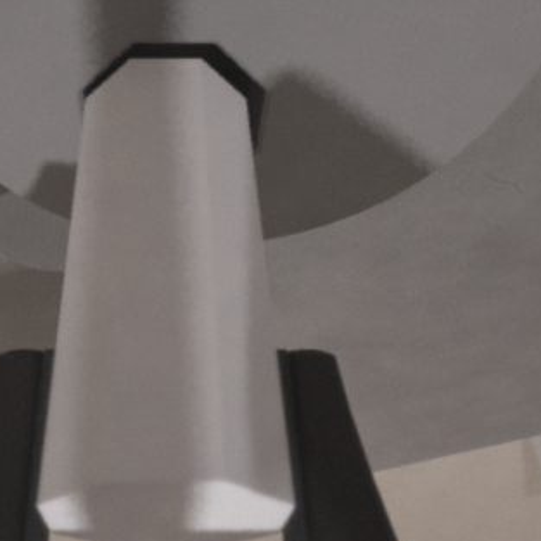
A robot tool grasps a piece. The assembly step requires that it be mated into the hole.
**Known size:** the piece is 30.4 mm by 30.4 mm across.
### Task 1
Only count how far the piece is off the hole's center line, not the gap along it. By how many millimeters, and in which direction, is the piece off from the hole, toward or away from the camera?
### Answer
0.7 mm toward the camera
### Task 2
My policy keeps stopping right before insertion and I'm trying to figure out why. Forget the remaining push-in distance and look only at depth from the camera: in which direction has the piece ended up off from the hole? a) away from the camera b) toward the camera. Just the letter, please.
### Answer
b
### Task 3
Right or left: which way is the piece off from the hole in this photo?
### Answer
It's off to the left.
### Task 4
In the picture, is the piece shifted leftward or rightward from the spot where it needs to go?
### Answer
It's shifted leftward.
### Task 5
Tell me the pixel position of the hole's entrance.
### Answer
x=173, y=123
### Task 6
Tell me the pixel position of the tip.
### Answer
x=165, y=124
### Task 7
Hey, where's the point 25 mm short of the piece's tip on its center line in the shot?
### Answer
x=165, y=220
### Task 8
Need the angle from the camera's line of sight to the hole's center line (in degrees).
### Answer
41
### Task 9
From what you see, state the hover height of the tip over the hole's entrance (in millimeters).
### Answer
1.3
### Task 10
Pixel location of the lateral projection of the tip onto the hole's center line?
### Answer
x=173, y=127
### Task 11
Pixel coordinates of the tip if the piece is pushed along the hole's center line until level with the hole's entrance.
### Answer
x=165, y=120
